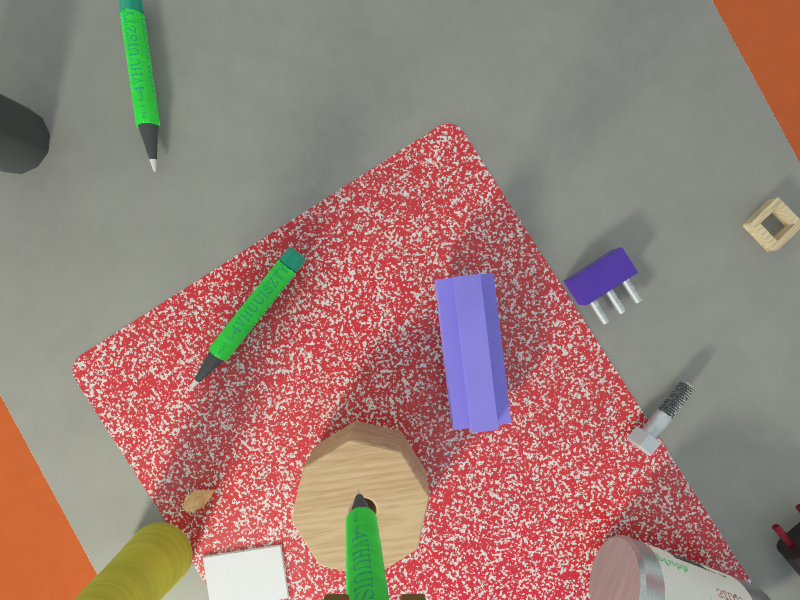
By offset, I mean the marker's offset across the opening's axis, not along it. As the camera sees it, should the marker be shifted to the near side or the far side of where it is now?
the far side

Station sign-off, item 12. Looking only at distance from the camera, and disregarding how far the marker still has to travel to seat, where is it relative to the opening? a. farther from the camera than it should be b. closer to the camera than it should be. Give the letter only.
b

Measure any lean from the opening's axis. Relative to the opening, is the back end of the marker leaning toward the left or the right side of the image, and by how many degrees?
Toward the right side, 8 degrees

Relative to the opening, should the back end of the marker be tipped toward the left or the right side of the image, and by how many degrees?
Toward the left side, 8 degrees
